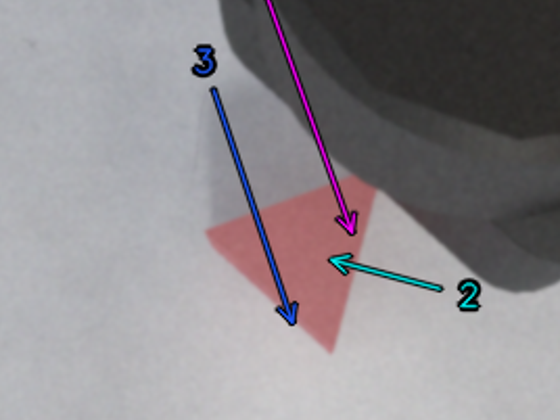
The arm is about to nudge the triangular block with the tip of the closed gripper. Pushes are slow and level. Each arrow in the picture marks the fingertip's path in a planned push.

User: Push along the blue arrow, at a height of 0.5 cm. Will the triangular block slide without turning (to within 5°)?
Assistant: No
